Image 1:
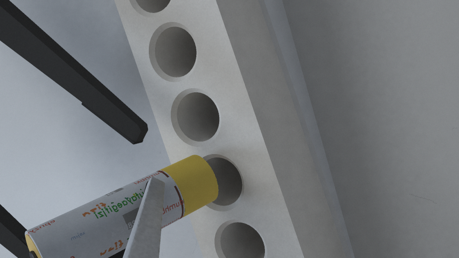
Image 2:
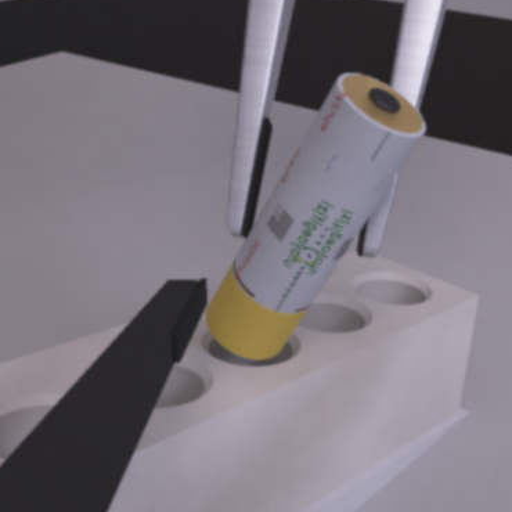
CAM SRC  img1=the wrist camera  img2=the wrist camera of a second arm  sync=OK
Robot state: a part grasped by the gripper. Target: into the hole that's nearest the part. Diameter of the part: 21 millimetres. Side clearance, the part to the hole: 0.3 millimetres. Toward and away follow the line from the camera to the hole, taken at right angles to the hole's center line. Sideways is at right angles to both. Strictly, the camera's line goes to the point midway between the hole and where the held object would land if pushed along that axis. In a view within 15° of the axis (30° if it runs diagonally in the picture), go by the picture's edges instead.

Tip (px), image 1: x=203, y=177
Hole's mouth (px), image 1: x=217, y=183
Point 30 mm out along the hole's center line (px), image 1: x=177, y=205
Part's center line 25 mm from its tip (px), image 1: x=152, y=203
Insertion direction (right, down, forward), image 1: [0.47, -0.18, 0.86]
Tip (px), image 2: x=244, y=328
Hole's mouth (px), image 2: x=251, y=342
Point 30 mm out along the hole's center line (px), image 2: x=259, y=232
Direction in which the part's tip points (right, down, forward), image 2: [-0.49, 0.70, 0.51]
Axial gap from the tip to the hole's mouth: 6.2 mm
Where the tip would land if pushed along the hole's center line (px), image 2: x=243, y=350
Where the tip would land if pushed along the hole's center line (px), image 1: x=210, y=173
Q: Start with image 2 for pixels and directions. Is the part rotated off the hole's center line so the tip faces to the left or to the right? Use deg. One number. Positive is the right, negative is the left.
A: -21.0
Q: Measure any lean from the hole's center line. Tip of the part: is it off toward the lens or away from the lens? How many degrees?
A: Away from the lens, 16.7°
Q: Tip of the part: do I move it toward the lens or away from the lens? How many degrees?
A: Toward the lens, 16.7°
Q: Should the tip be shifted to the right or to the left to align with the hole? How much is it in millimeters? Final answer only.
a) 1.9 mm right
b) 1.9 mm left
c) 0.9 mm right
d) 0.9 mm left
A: a
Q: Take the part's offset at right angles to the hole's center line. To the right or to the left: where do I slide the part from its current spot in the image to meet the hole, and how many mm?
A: To the right, 1.9 mm
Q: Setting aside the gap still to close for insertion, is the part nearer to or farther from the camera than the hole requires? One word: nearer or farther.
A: nearer
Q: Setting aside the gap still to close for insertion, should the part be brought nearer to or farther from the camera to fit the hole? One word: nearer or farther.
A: farther
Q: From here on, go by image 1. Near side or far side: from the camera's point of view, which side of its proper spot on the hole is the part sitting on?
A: Far side
